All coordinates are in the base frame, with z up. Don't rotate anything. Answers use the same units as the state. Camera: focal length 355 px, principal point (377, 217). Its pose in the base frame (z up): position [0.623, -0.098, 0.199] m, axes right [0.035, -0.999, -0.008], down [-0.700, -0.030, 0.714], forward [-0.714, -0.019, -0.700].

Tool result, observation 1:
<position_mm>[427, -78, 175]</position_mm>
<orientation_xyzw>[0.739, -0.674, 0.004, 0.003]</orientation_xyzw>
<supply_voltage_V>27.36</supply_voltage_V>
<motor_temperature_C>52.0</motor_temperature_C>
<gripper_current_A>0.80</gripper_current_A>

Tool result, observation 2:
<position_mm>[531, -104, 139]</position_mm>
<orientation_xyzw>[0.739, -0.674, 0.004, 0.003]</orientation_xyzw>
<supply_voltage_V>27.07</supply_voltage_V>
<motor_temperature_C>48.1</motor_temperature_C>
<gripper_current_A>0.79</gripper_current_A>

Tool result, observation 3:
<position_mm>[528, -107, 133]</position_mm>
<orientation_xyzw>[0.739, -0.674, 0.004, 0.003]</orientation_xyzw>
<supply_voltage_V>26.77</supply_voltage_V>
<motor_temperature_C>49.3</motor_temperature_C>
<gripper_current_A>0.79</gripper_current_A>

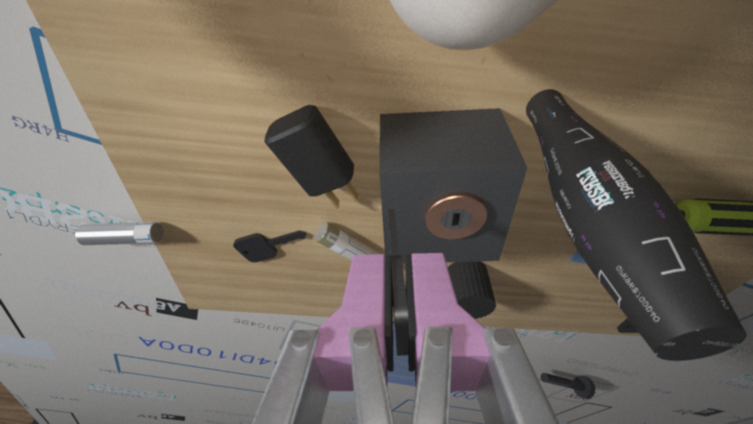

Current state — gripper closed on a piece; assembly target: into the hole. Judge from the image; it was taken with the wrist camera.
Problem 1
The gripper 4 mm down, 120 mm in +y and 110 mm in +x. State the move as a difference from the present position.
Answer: [110, 120, -4]

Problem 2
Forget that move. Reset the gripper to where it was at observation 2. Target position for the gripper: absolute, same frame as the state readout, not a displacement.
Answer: [531, -104, 139]

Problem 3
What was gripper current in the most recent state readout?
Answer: 0.79 A
